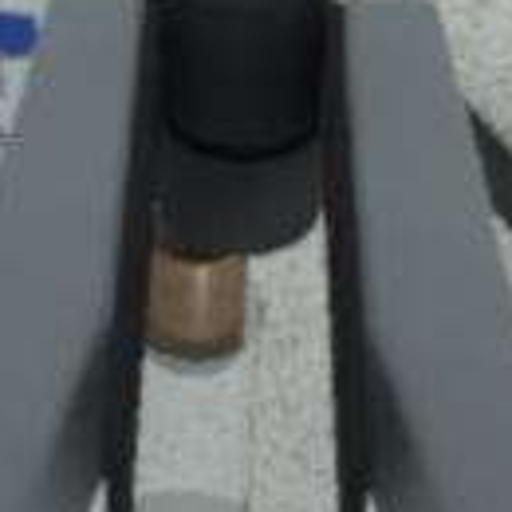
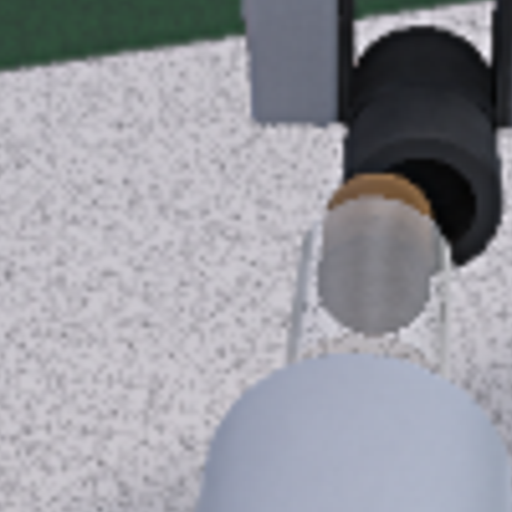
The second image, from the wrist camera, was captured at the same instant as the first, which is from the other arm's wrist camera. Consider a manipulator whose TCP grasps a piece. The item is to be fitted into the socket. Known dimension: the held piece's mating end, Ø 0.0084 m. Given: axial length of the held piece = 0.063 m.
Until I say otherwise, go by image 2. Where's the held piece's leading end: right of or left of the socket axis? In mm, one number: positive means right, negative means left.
-3
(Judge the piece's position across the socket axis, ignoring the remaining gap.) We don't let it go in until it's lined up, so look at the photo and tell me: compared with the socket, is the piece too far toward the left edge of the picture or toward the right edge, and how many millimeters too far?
Toward the left edge, 3 mm
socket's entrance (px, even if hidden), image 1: x=239, y=202
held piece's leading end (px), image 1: x=196, y=228
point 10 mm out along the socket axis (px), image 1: x=238, y=302
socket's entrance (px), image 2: x=421, y=206
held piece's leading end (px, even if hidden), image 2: x=378, y=219
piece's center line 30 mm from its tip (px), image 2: x=362, y=421
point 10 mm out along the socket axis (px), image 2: x=422, y=266
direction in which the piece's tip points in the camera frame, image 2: [0.13, -0.40, 0.91]
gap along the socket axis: 3 mm
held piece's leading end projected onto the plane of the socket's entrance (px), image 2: x=378, y=204
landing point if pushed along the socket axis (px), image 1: x=196, y=201
